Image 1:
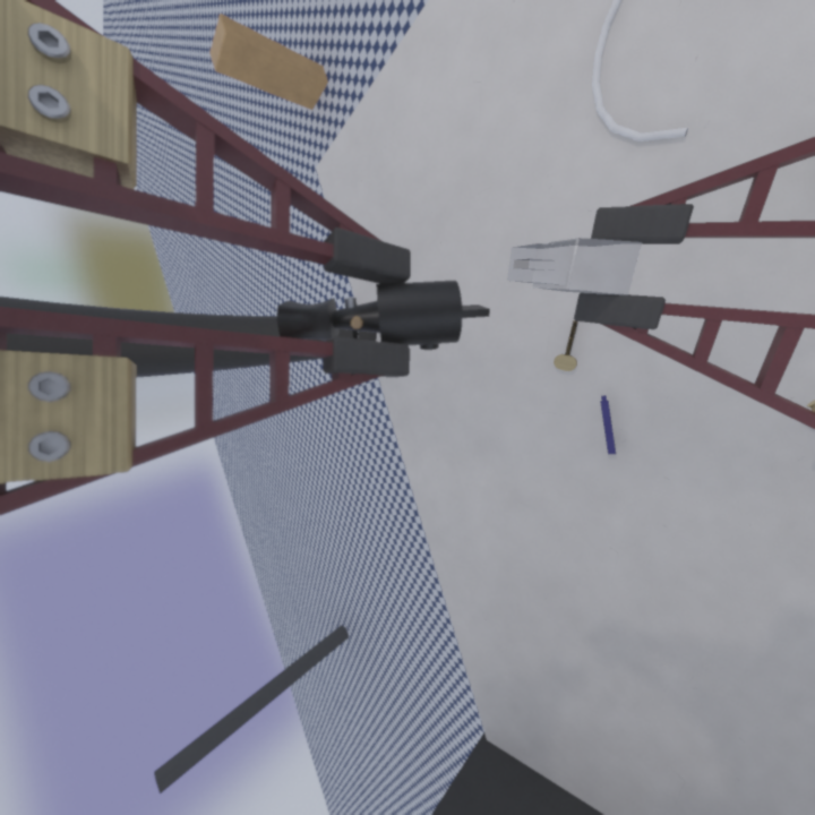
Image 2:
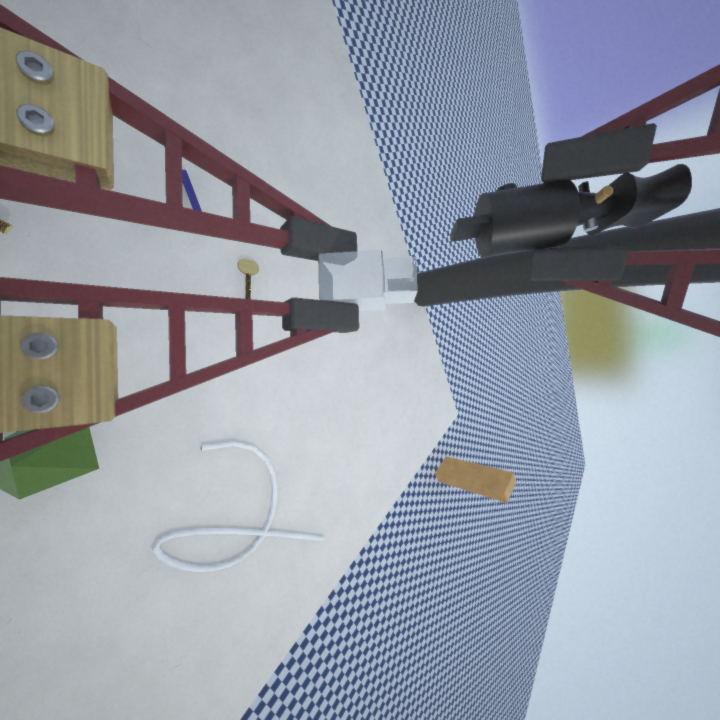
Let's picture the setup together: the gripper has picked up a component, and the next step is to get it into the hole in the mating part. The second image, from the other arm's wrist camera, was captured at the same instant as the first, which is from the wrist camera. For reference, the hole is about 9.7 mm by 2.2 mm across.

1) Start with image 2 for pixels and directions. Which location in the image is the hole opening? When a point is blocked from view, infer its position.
(414, 281)
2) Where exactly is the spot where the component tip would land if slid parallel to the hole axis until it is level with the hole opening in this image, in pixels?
(414, 233)
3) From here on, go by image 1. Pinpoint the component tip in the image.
(484, 310)
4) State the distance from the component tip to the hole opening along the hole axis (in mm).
9.5
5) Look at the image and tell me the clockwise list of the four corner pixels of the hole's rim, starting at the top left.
(514, 259), (529, 258), (528, 268), (512, 268)
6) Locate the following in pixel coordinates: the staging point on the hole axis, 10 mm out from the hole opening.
(482, 261)
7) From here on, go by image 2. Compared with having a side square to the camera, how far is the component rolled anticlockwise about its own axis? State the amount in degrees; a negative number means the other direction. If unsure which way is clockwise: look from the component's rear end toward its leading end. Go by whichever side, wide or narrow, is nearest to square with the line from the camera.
-21.2
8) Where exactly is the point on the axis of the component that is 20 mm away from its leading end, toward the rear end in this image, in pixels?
(536, 218)
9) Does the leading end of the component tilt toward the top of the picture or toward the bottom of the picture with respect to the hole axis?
Down
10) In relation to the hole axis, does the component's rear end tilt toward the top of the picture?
Yes
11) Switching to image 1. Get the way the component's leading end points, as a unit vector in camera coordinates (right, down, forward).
[0.99, -0.08, 0.08]
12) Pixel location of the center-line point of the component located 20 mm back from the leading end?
(402, 315)
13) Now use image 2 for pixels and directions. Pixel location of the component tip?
(453, 231)
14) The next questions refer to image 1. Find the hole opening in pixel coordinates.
(520, 263)
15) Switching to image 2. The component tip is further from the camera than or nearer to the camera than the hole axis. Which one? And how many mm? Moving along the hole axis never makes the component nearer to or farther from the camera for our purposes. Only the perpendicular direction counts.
1.2 mm nearer
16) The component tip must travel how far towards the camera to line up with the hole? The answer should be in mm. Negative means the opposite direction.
-1.2
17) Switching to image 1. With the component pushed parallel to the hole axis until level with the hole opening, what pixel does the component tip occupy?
(521, 311)
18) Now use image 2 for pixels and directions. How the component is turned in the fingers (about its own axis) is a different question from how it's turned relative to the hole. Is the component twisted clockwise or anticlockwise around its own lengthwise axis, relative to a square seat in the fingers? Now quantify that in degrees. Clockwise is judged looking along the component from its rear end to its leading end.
21.2 degrees clockwise
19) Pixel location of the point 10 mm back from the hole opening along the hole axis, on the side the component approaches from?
(452, 279)
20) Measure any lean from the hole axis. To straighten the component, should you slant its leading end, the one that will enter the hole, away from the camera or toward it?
away
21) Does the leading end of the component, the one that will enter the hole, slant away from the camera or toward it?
toward
